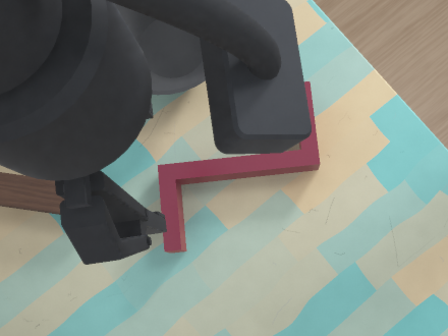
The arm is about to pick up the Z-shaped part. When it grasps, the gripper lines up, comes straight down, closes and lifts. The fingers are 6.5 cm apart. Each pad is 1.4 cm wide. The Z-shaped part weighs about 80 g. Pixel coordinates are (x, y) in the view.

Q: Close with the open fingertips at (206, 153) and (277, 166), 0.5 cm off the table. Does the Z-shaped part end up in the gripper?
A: No.
